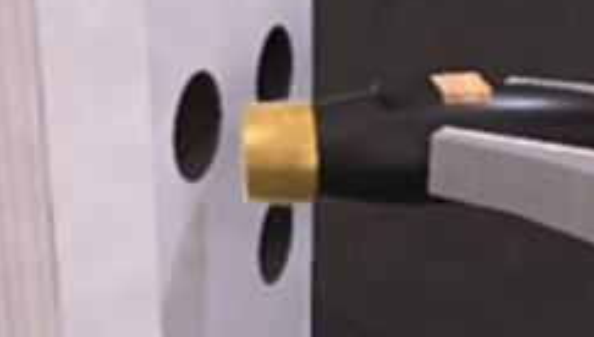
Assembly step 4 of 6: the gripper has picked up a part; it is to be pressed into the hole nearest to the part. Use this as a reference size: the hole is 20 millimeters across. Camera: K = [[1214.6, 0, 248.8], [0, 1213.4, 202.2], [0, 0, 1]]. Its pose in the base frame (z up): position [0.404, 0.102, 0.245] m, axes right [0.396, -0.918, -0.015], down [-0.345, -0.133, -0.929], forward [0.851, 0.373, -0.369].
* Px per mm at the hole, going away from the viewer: 2.2
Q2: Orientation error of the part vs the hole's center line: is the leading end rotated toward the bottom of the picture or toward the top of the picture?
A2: Down
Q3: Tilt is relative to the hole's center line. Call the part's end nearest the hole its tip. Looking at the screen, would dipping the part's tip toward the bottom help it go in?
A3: No
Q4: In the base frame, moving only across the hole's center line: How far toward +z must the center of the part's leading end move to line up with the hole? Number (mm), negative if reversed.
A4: 4
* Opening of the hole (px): x=198, y=126
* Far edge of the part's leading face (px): x=241, y=158
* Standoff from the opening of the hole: 10 mm
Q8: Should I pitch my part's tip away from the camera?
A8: Yes.
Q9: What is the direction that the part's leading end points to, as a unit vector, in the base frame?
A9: [-0.46, 0.89, -0.02]
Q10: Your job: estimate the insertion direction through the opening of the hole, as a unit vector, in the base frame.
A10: [0.00, 1.00, 0.00]
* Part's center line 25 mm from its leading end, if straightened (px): x=368, y=171
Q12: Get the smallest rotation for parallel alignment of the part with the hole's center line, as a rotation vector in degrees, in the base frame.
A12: [1, 0, -27]
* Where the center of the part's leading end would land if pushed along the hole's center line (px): x=196, y=148
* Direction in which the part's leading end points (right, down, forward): [-1.00, 0.06, -0.05]
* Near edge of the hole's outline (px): x=175, y=123
